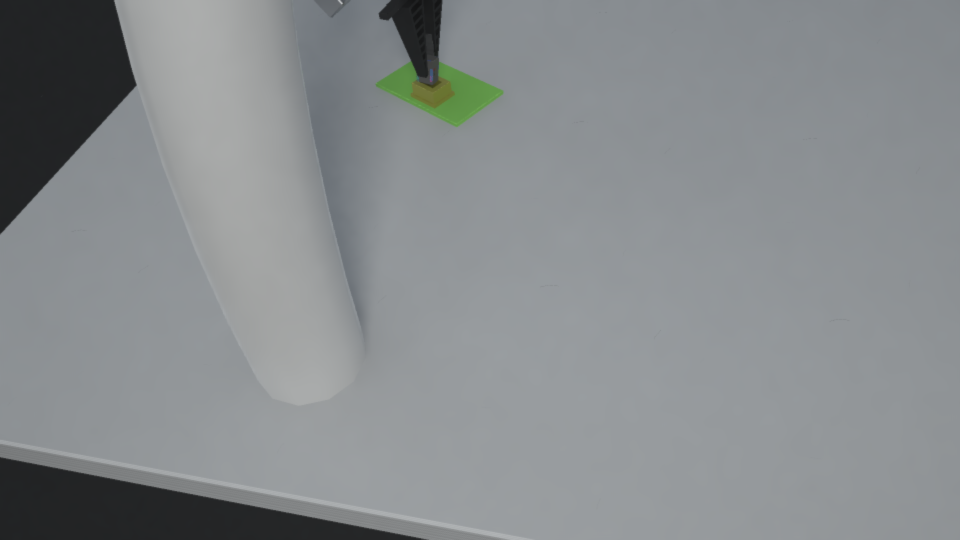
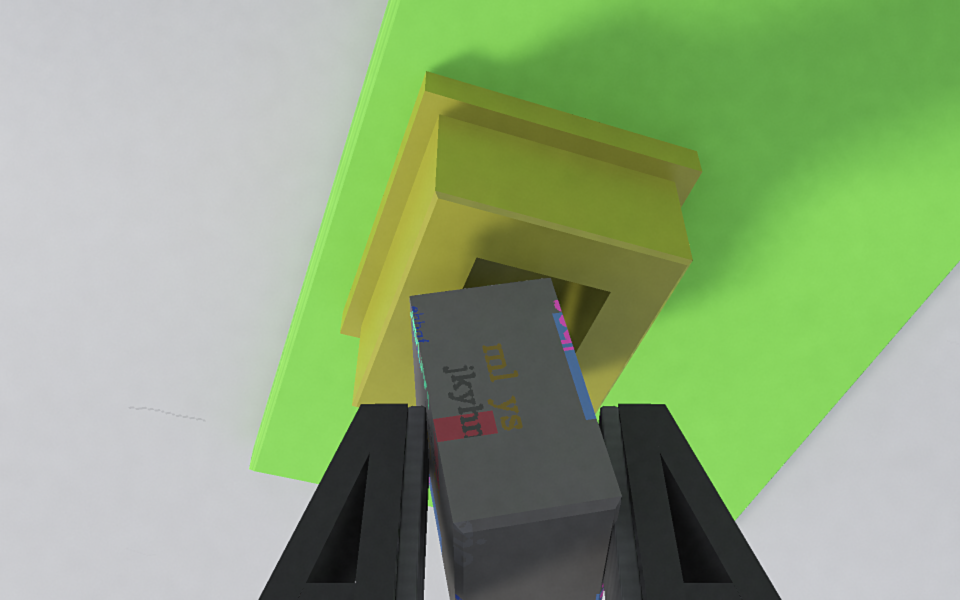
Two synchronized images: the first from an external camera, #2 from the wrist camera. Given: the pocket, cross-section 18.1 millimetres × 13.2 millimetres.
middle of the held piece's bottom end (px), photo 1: (427, 81)
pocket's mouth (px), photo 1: (430, 82)
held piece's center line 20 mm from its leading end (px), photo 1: (427, 61)
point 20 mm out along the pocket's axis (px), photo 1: (428, 63)
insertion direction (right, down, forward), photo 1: [0.07, 0.66, 0.75]
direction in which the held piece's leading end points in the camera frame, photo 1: [-0.07, 0.76, 0.65]
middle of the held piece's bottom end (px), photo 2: (478, 346)
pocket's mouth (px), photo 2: (511, 340)
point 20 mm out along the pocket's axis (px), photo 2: (516, 511)
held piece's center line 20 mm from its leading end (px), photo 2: (523, 530)
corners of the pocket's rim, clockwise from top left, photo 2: (476, 257), (611, 292), (541, 413), (419, 385)
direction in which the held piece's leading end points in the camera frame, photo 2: [-0.18, -0.72, 0.67]
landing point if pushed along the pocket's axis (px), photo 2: (478, 326)
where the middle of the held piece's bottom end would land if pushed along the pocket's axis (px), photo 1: (427, 83)
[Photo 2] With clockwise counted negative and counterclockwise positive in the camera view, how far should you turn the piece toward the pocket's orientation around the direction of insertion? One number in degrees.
-19°
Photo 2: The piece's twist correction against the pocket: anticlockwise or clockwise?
The twist correction is clockwise.
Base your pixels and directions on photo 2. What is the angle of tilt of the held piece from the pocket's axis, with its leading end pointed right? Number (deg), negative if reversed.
-10
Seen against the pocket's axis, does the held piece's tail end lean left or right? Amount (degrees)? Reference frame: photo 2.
right, 10°
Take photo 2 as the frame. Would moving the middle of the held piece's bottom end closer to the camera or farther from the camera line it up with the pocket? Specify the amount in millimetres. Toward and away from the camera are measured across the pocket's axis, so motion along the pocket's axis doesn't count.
farther, 2 mm
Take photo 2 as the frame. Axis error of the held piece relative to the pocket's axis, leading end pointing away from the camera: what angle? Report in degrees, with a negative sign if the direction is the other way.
-4
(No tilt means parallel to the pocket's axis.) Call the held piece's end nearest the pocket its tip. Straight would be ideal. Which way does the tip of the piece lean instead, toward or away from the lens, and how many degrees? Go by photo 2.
Toward the lens, 4°
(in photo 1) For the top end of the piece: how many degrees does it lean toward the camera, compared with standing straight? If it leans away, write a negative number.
-7°
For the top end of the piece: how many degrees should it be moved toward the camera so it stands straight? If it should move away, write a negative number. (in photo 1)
+7°
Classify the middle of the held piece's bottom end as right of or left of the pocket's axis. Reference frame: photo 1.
left
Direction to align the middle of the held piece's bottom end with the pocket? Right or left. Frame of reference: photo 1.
right
